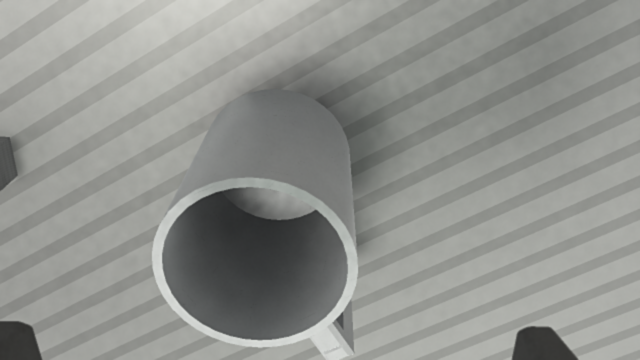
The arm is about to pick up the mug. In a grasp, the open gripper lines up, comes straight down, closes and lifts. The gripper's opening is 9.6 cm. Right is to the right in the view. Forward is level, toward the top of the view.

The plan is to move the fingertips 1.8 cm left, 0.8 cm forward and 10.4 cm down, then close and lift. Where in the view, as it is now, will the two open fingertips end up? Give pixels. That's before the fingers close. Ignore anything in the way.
(117, 127) and (383, 128)

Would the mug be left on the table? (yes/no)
yes

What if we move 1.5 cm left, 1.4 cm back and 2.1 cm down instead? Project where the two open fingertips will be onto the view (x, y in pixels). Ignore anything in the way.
(30, 328) and (416, 332)

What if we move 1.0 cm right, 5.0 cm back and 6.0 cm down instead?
(184, 332) and (469, 335)
